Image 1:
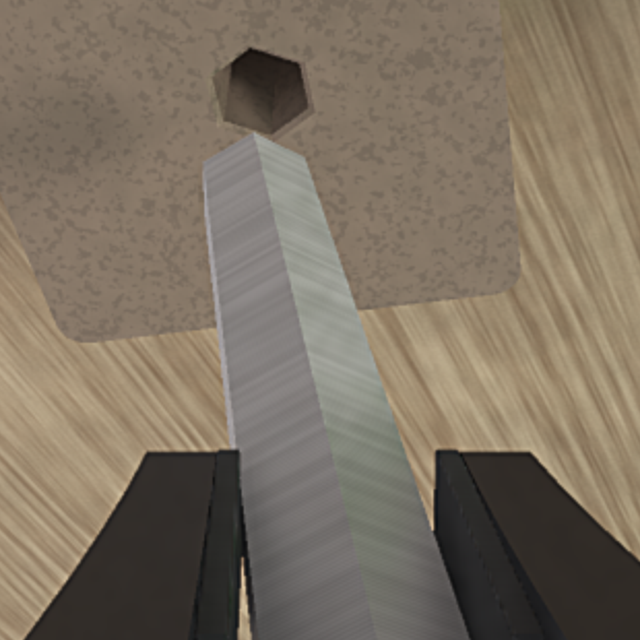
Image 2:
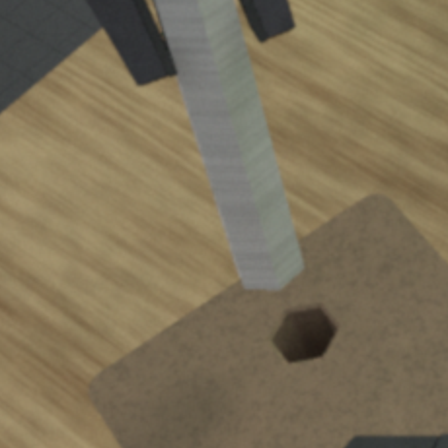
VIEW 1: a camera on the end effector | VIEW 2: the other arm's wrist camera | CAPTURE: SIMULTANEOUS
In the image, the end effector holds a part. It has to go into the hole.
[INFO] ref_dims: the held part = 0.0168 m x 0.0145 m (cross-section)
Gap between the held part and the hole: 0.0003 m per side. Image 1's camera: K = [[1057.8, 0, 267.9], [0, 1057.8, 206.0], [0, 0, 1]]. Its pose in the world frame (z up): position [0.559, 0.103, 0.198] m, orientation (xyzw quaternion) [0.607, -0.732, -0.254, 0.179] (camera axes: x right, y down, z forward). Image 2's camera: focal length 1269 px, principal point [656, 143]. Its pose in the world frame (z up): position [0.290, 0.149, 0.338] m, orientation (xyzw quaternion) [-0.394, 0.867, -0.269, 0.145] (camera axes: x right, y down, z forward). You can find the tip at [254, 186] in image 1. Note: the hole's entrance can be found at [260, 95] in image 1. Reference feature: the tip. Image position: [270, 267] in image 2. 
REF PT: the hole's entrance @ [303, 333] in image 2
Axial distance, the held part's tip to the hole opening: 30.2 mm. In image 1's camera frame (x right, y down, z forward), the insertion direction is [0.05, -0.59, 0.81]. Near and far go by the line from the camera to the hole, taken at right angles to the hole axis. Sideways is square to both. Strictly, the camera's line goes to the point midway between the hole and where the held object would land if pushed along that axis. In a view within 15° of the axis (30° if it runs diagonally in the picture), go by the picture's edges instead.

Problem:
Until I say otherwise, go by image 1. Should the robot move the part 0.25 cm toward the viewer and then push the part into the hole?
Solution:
No. That move goes the wrong way. Swing the part's tail end 7° to the left and 11° away from the viewer, pivoting on its tip. Turn it 11° anticlockwise, as seen from its tail end. Shift the part 0.25 cm away from the viewer. Then slide it straight in.

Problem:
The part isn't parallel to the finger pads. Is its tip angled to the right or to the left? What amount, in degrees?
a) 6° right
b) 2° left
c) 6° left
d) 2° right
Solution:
c
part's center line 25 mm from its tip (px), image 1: [272, 270]
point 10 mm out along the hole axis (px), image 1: [257, 126]
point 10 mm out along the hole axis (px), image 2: [293, 315]
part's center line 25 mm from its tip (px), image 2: [248, 192]
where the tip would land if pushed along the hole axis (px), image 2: [303, 324]
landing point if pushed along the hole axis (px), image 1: [264, 82]
